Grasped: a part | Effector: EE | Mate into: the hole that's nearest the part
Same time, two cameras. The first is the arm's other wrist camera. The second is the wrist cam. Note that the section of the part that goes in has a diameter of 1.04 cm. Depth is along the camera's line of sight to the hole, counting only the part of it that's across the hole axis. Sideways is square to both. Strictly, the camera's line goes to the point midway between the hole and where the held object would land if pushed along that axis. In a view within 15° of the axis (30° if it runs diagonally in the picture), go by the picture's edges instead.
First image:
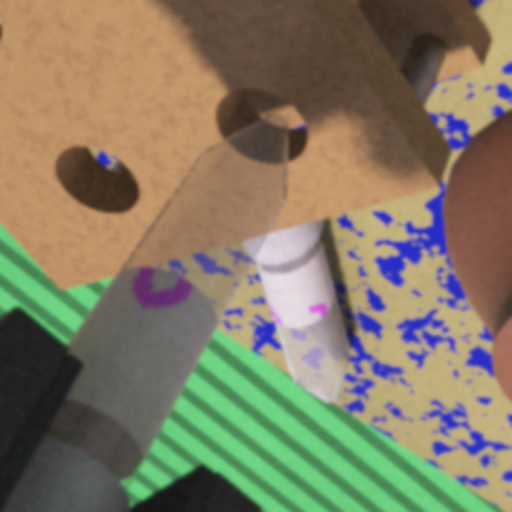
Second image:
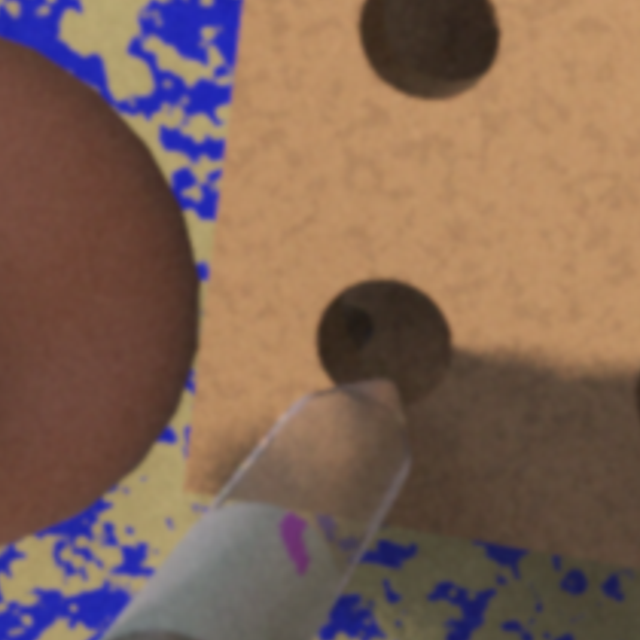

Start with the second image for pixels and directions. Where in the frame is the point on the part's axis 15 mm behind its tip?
[313, 494]
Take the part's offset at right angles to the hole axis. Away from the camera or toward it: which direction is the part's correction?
Toward the camera.
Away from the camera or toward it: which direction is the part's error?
Away from the camera.
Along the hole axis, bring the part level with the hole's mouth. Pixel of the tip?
[387, 386]
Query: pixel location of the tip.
[382, 393]
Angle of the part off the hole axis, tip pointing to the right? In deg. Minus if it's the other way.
0
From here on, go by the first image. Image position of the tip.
[277, 122]
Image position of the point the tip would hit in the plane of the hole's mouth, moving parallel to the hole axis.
[282, 114]
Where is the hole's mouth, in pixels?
[261, 127]
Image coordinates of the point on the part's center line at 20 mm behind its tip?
[189, 265]
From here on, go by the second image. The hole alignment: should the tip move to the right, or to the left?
Left
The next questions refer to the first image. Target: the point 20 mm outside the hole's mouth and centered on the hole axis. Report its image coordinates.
[172, 266]
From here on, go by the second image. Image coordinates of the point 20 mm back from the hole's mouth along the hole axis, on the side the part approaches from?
[288, 473]
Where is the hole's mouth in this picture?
[384, 343]
